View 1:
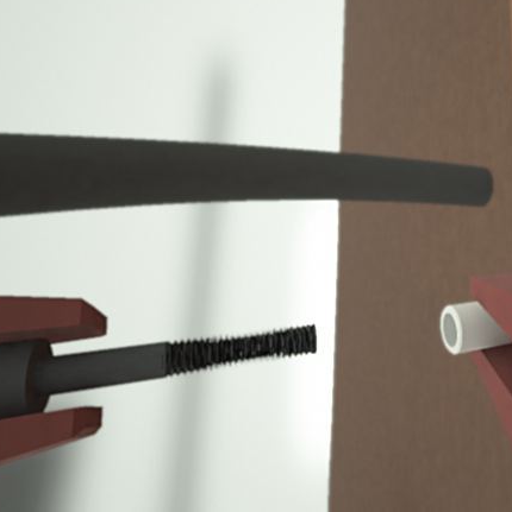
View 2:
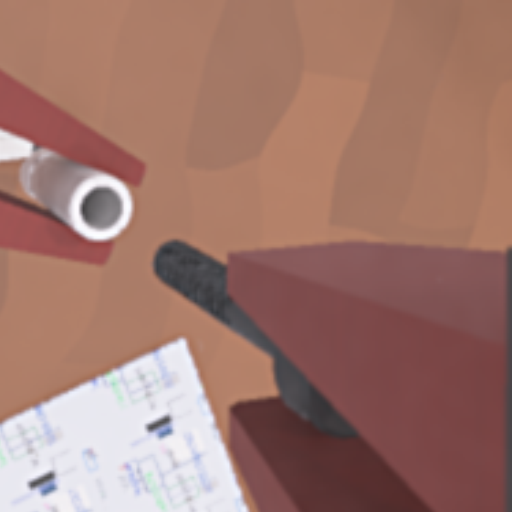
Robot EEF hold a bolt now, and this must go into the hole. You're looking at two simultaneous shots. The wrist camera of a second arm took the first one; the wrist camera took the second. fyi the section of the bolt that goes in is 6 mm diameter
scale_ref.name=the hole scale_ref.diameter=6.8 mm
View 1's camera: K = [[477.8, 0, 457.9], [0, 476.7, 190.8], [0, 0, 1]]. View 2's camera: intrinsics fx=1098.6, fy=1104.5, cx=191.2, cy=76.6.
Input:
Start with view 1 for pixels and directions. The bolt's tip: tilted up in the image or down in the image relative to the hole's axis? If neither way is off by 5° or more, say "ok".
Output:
ok
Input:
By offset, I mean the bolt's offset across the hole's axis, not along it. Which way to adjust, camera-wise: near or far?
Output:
Near.
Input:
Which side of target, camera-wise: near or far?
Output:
Far.
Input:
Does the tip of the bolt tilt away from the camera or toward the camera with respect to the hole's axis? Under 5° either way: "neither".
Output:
neither
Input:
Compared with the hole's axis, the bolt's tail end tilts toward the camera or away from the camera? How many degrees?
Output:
away, 2°
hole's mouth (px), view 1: (449,329)
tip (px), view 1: (315,338)
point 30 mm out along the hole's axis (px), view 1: (294,356)
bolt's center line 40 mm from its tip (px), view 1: (38,377)
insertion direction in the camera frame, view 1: [0.90, -0.02, 0.45]
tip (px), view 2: (173,261)
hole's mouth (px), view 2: (101,208)
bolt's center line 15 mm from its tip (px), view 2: (220,291)
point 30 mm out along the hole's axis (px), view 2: (167,248)
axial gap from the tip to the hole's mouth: 26 mm
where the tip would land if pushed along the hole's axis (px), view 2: (116,225)
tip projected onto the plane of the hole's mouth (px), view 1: (443,318)
